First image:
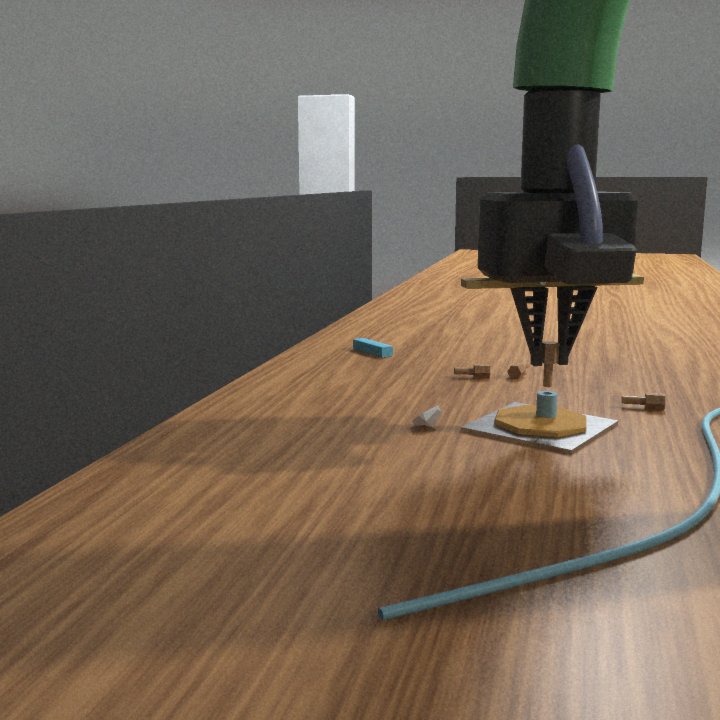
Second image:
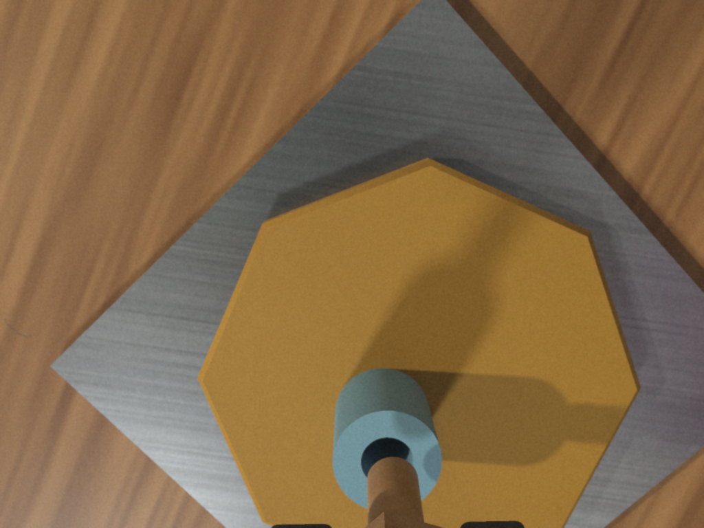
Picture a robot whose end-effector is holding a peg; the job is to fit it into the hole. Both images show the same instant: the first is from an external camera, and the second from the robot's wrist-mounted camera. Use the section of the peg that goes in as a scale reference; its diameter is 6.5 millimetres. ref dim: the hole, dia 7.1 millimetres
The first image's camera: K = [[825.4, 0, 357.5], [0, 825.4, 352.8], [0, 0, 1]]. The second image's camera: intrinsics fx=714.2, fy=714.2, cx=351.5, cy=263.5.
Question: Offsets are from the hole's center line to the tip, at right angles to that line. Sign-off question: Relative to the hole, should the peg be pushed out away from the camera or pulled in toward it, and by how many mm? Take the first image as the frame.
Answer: Out away from the camera, 0.6 mm

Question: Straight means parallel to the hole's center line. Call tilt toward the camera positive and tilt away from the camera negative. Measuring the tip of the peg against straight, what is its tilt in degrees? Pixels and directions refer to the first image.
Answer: +2°
